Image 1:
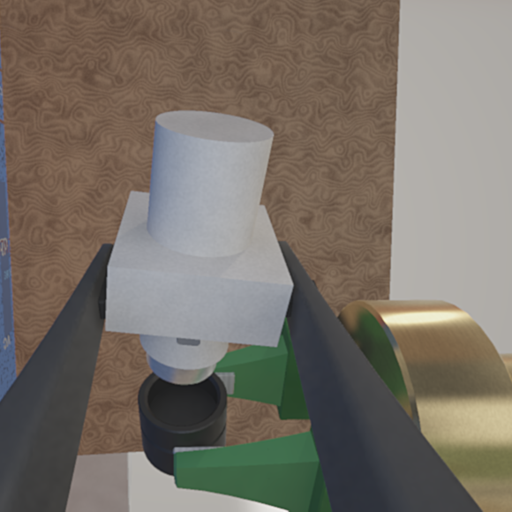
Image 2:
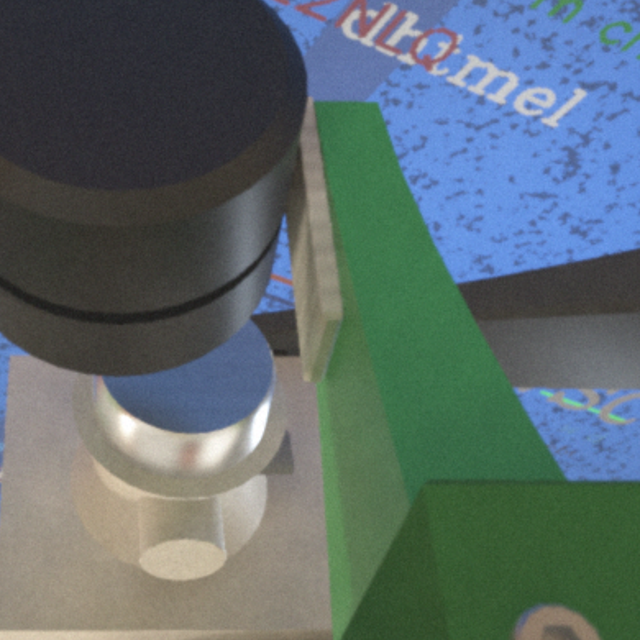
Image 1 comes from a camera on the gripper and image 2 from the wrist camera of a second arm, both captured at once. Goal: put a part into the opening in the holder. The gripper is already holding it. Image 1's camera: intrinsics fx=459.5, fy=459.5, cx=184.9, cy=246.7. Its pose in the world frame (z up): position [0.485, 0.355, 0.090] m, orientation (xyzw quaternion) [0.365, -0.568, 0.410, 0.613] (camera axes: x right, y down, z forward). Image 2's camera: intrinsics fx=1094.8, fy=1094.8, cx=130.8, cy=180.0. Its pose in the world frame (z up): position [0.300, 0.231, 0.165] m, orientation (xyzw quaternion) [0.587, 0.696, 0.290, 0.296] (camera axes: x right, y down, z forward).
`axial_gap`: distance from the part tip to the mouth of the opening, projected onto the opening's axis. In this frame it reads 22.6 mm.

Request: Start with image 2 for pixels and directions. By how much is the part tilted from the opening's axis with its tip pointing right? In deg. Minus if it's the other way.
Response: 2

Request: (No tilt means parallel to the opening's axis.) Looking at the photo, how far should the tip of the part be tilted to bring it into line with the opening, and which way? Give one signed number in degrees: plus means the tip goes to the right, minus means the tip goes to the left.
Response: -2°

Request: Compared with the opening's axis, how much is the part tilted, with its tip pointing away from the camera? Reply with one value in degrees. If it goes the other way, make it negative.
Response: 8

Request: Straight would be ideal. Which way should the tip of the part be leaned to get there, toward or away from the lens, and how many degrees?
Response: Toward the lens, 8°

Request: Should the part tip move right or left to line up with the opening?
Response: Left
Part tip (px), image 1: [181, 359]
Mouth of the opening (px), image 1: [182, 394]
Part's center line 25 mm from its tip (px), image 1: [191, 287]
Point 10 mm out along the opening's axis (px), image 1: [181, 371]
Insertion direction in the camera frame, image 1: [0.02, 0.86, 0.51]
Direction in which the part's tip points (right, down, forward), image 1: [-0.11, 0.87, 0.47]
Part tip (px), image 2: [185, 358]
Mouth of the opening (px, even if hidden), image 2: [117, 238]
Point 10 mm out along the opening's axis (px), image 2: [117, 295]
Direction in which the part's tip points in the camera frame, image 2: [0.05, -0.72, -0.69]
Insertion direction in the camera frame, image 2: [0.01, -0.62, -0.79]
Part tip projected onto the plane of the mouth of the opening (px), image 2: [198, 240]
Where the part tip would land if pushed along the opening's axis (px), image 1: [183, 412]

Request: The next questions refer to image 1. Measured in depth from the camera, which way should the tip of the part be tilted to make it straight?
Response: Away from the camera
